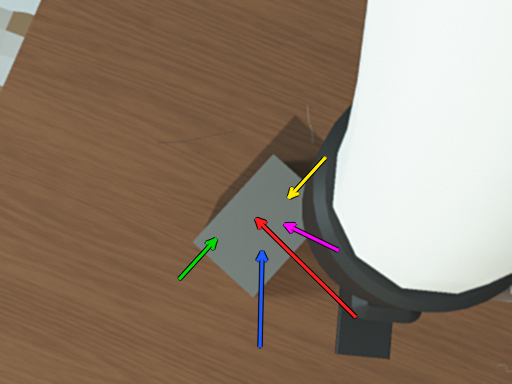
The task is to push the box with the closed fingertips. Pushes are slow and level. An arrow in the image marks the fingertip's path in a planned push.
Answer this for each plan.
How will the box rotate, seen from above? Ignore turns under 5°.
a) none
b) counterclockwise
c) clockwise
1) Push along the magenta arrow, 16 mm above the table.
b
